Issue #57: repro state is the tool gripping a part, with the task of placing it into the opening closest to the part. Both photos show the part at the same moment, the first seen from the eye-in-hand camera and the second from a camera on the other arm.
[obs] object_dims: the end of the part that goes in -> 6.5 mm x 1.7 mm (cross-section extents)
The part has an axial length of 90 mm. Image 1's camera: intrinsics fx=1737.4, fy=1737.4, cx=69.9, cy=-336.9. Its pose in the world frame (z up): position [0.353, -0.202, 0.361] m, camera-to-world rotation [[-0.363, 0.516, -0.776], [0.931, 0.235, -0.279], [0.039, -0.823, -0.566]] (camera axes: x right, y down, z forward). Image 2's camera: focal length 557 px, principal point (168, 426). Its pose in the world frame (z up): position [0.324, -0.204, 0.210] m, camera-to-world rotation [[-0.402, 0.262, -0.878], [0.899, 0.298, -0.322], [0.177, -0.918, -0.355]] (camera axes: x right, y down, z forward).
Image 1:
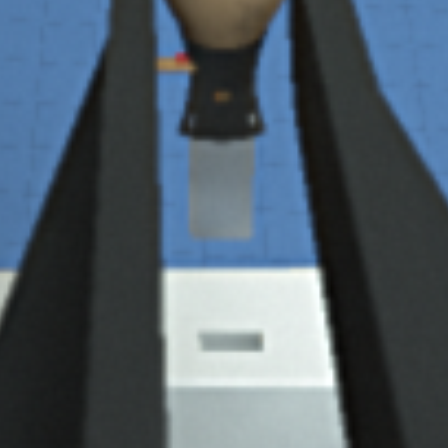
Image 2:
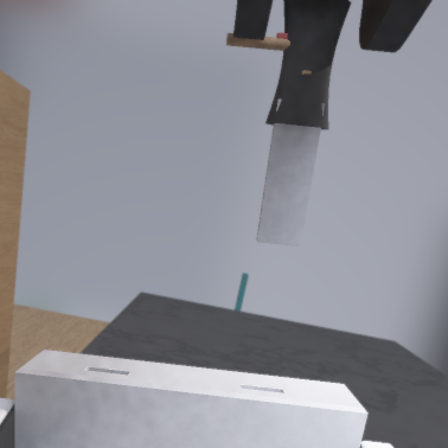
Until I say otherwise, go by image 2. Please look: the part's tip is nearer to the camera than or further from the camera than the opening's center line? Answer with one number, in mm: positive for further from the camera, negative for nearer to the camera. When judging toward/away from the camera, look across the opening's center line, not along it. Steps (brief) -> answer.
Image 2: tip at (278, 244), opening at (261, 388)
Image 1: tip at (220, 232), opening at (230, 341)
Let g be the gap along the axis, d the offset away from image 2's camera, and s the offset to the right in image 2
s ≈ -1.1 mm
In image 2 it looks 21.8 mm out along the axis: 0.96 g + 0.26 d = 21.8
In image 1 it looks 10.7 mm out along the axis: 0.57 g + 0.82 d - 0.04 s = 10.7
Solving: g = 23.6 mm, d = -3.4 mm
Answer: -3.4
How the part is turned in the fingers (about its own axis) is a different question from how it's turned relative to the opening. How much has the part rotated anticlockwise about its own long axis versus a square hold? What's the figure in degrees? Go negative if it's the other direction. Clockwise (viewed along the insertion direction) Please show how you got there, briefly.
Across its tip, its midline runs from (256, 241) to (299, 246)
Square in the fingers, that would run from (256, 241) to (299, 246)
So it's rolled about 0°
Answer: 0
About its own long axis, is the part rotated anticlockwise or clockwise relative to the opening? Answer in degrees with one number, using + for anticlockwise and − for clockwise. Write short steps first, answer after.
Across its tip, its midline runs from (256, 241) to (299, 246)
Matched to the opening, that would run from (256, 241) to (299, 246)
So it's rolled about 0°
Answer: 0
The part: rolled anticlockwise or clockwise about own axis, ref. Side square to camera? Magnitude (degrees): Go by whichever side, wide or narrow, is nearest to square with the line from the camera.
7° anticlockwise
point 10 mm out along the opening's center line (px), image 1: (231, 286)
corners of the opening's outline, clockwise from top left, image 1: (198, 331), (261, 331), (263, 351), (199, 351)
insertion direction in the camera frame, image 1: [0.04, 0.83, 0.56]
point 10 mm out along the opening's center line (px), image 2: (271, 330)
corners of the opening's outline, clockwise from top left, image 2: (239, 383), (281, 388), (283, 392), (240, 387)
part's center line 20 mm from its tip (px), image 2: (302, 92)
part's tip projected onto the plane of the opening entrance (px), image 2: (254, 392)
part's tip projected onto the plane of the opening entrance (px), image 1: (218, 365)
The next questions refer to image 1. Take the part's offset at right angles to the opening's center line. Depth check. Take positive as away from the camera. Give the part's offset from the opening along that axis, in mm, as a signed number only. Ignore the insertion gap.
-3.2
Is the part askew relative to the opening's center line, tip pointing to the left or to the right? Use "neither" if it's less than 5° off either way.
neither
